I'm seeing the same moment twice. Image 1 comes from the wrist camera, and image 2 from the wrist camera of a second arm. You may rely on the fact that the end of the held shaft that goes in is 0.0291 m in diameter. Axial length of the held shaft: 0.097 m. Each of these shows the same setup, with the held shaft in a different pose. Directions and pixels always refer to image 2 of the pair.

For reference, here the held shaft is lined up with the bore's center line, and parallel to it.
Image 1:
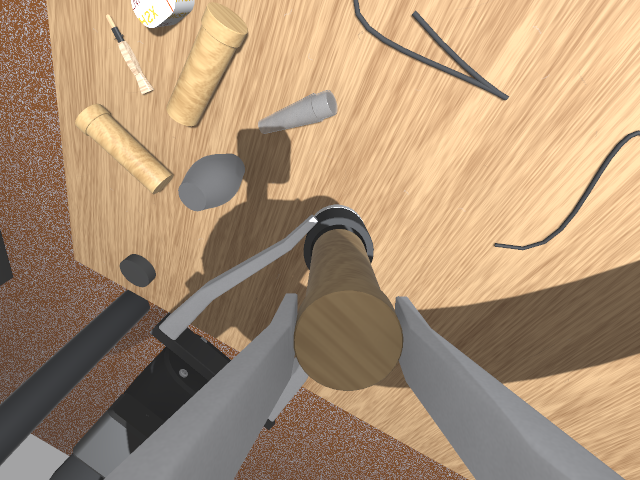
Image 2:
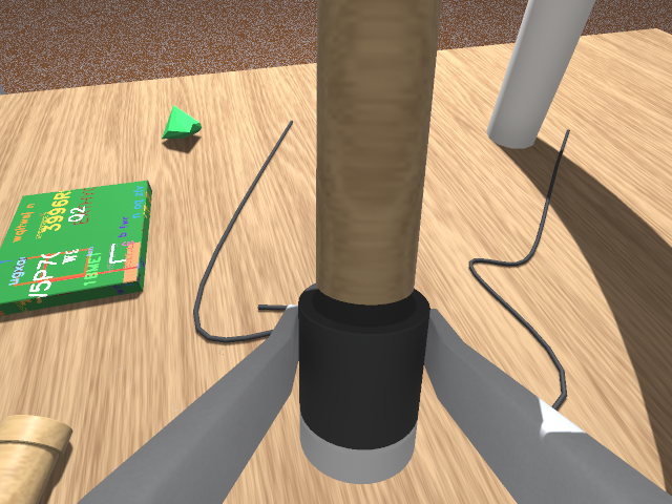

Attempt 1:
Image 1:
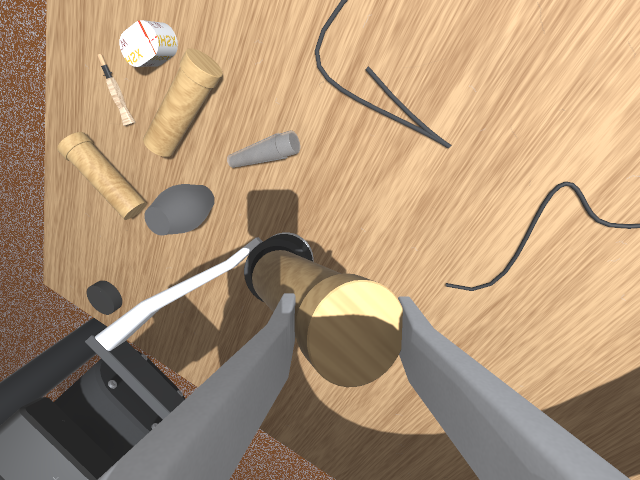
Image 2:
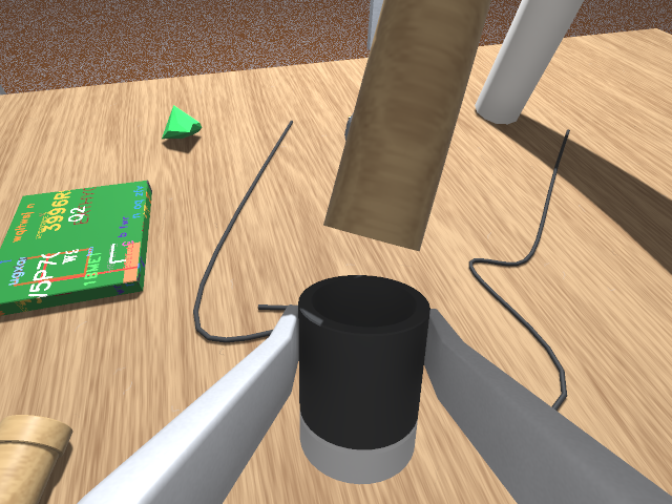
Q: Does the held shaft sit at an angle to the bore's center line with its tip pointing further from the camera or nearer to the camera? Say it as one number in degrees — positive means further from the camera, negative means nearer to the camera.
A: -17

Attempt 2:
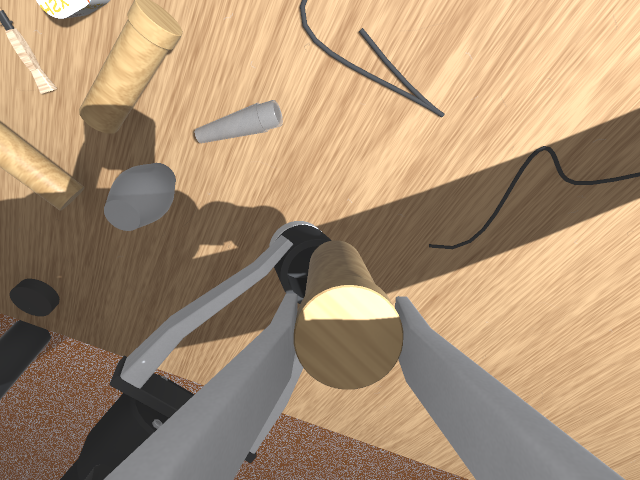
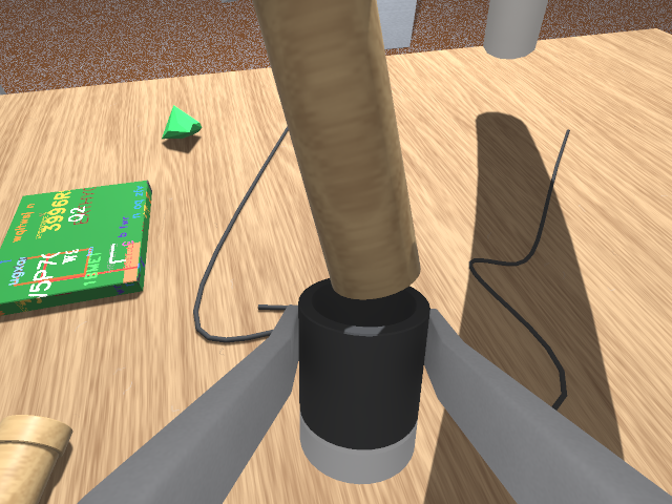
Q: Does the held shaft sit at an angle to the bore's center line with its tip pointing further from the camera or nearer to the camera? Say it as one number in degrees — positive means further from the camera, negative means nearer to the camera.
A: 7

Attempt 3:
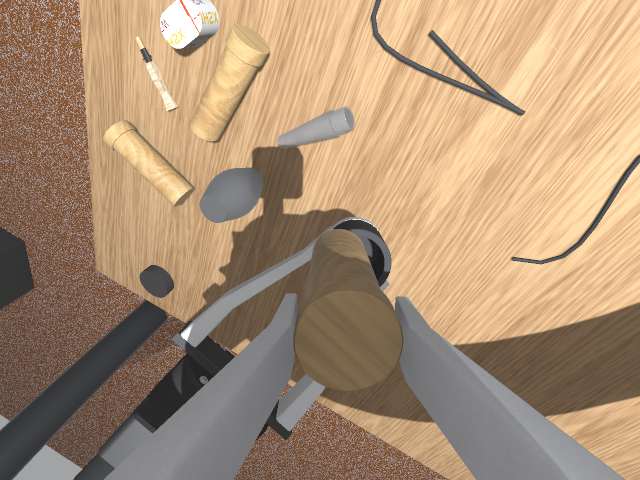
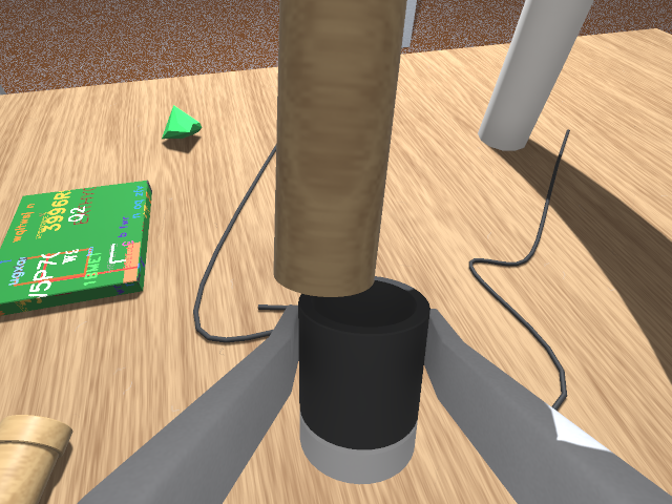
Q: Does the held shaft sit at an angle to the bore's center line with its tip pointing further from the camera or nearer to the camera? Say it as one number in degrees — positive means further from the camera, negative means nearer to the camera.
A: 0
